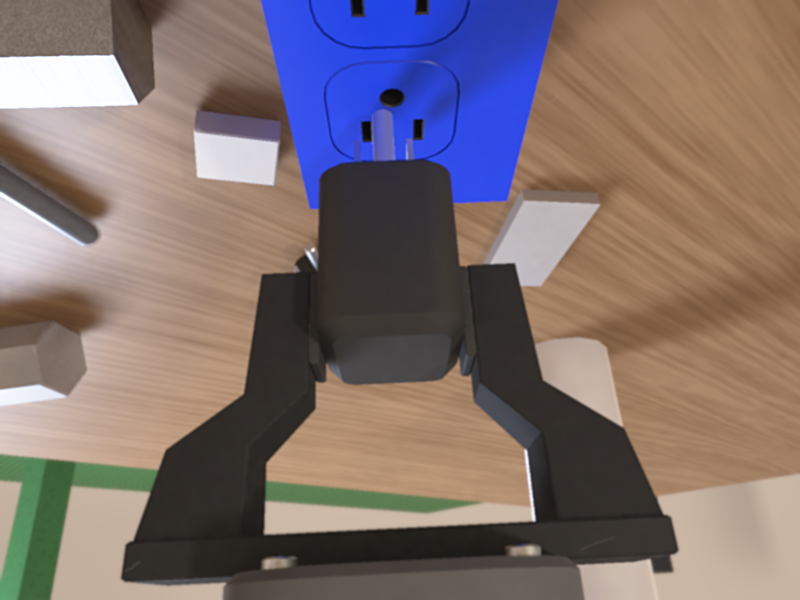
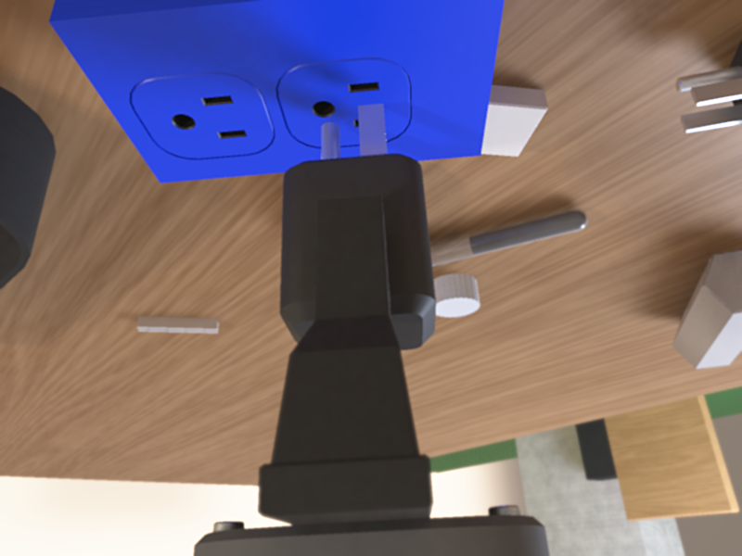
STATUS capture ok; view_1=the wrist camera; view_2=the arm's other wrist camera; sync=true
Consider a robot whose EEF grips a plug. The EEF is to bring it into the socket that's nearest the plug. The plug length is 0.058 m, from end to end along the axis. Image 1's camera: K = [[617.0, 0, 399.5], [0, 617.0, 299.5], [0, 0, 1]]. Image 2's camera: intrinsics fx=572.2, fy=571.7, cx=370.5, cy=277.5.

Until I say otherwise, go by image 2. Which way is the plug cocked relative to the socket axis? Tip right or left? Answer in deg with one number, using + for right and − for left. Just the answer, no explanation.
0.0
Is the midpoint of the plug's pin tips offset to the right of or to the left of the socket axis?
right
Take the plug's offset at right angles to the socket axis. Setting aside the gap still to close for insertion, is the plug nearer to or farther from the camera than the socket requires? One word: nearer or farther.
farther
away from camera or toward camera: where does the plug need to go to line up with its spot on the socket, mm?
toward camera, 2.4 mm
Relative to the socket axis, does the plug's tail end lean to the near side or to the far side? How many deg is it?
0.0°
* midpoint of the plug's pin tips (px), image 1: (382, 132)
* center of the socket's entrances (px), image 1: (392, 116)
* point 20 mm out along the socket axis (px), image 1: (396, 183)
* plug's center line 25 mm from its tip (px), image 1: (386, 220)
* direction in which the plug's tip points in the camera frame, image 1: [-0.05, -0.89, 0.44]
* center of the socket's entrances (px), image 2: (346, 107)
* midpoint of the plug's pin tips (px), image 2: (352, 124)
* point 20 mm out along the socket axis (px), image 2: (348, 170)
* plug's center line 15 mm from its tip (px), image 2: (354, 171)
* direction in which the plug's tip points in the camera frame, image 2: [-0.05, -0.89, 0.44]
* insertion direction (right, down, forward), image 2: [-0.05, -0.89, 0.44]
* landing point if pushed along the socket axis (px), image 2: (352, 113)
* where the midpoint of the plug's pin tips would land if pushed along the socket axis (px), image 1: (382, 120)
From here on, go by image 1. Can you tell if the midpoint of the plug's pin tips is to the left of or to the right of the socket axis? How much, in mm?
left, 2.5 mm
